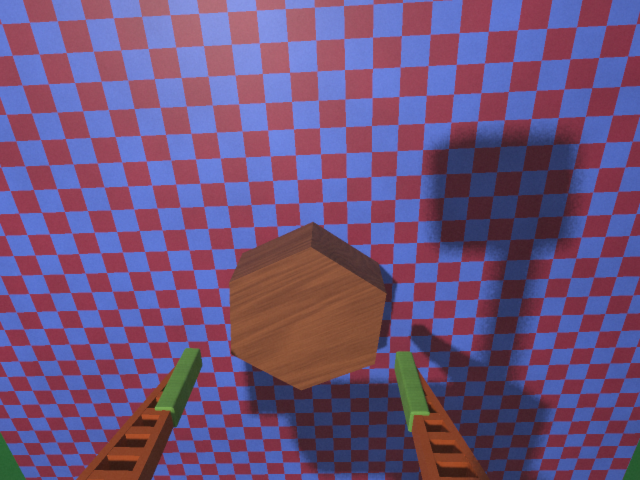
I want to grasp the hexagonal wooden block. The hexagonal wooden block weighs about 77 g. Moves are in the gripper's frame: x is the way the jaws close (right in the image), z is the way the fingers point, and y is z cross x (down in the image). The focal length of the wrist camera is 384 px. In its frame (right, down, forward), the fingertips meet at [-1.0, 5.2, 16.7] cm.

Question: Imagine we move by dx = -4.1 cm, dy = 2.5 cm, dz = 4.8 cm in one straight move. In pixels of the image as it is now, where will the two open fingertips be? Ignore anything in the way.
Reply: [161, 333] and [307, 335]

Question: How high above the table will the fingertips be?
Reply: -0.1 cm

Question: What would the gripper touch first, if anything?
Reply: The hexagonal wooden block
